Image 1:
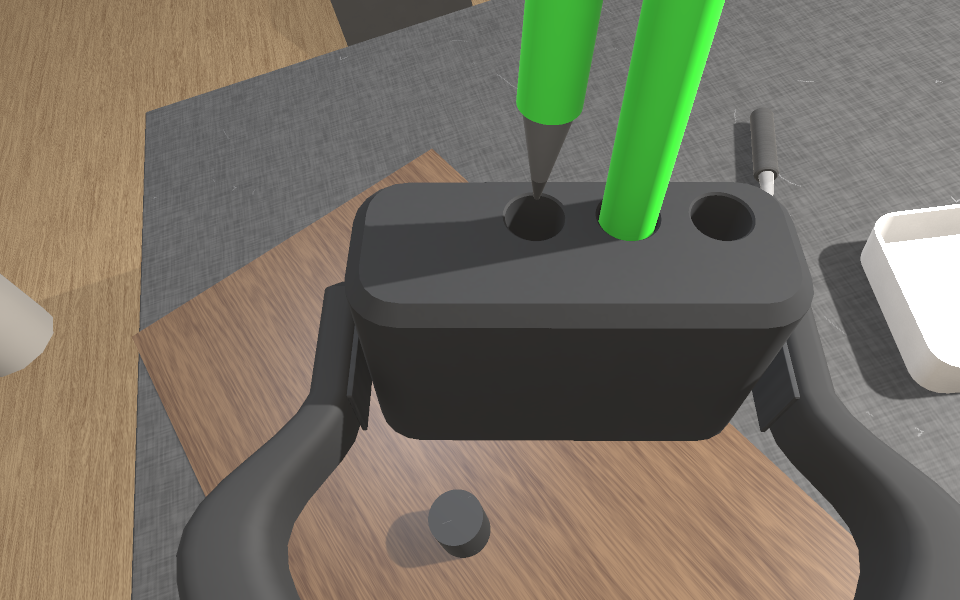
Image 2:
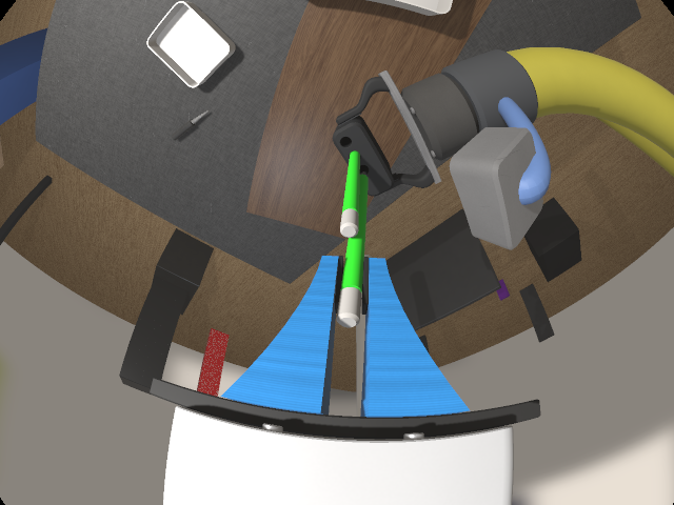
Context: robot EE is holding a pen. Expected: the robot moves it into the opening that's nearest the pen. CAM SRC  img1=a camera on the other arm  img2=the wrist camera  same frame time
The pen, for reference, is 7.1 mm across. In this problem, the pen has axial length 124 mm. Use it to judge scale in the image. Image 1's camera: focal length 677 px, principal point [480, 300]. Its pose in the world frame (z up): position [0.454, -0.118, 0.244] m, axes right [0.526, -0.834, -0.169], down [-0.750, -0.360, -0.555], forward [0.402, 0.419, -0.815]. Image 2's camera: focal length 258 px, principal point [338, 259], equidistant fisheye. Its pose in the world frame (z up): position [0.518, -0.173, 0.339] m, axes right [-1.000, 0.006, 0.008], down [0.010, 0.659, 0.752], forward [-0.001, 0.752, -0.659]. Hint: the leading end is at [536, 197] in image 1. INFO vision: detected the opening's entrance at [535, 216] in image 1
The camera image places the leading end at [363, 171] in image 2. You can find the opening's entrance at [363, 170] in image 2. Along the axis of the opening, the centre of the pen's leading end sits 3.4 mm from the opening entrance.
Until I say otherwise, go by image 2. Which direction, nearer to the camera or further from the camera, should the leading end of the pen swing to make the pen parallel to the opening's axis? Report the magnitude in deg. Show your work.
If it were straight, the pen would be seen about 22° from end-on
It's seen about 20° from end-on
Its back end leans 22 - 20 = 2° nearer to the camera, so its leading end points further from the camera
Final answer: Nearer, 2 deg

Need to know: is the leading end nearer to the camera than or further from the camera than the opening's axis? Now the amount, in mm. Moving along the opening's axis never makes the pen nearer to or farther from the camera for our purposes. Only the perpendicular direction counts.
0.0 mm

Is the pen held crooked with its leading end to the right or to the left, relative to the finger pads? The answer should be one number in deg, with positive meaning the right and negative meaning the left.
2

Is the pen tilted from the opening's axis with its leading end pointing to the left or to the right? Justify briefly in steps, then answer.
Leading end at [363, 171]
50 mm back along its center line: [360, 204]
If it were straight, that would be at [363, 206]
The difference has a component of 3.4 px to the left
At about 1.92 px/mm, that's 3.4 / 1.92 = 1.8 mm
Its back end leans asin(1.8 / 50) = 2° that way, so its leading end points to the right
Final answer: Right
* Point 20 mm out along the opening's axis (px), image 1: [546, 85]
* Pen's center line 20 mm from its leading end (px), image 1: [556, 55]
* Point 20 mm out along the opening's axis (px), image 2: [363, 181]
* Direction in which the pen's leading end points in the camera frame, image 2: [0.11, -0.64, 0.76]
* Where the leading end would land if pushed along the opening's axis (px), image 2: [363, 170]
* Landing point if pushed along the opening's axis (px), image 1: [535, 216]

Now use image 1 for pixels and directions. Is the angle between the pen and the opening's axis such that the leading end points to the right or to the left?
Left

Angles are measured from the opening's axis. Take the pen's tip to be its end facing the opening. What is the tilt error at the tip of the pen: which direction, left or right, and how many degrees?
Left, 2°
